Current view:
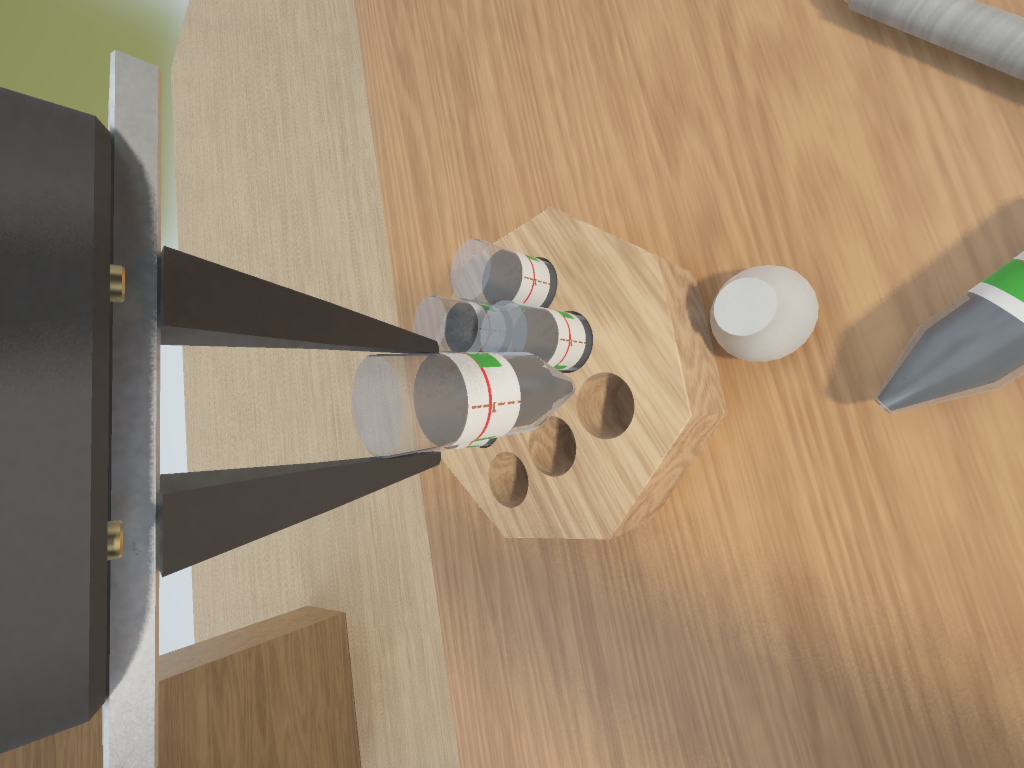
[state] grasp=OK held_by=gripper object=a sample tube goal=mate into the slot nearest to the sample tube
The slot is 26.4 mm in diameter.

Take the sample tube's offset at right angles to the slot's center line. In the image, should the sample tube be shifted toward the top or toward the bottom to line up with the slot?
Toward the bottom

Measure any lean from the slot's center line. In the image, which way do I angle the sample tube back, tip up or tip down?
Tip down

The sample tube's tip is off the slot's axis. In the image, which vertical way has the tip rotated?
Up

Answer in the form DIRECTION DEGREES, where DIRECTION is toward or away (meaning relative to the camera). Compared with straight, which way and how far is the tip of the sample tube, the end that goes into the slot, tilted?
toward 2

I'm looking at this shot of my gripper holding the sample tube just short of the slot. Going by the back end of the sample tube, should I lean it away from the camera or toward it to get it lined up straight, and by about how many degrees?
Toward the camera, 2°

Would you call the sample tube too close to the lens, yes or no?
Yes
